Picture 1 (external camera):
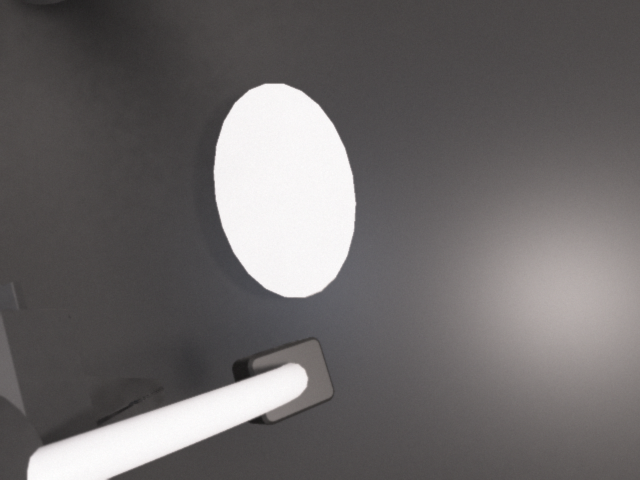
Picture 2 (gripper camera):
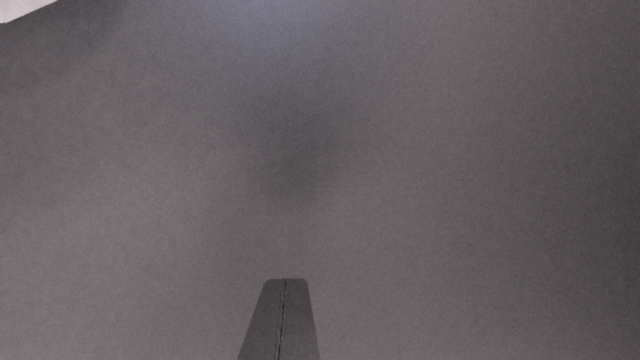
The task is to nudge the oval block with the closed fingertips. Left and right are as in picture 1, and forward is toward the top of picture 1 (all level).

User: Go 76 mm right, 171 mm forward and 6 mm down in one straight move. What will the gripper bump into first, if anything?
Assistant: The oval block
